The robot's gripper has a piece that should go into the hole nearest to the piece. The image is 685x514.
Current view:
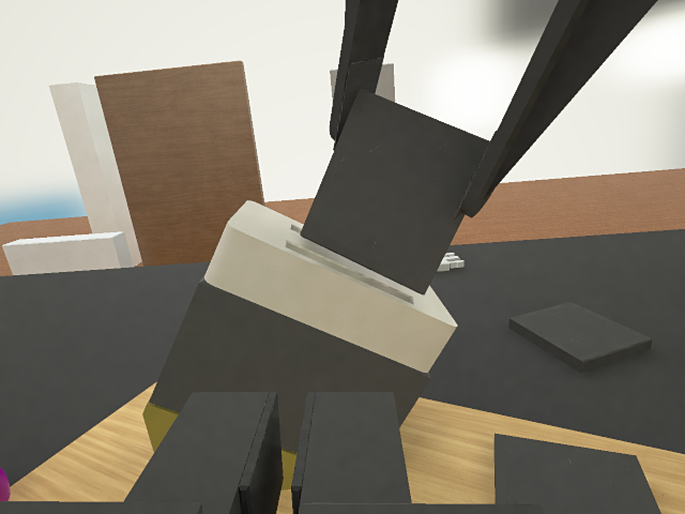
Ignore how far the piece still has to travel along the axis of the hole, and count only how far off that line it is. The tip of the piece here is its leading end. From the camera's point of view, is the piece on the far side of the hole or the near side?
The far side
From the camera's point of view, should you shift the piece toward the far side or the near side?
The near side
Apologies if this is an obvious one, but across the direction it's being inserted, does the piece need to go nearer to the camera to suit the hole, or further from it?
nearer
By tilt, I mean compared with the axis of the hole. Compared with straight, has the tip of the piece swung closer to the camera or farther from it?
closer
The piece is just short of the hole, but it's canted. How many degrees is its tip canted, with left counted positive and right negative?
-4°
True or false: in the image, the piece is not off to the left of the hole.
True
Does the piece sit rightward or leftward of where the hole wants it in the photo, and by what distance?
Rightward, 1.5 mm
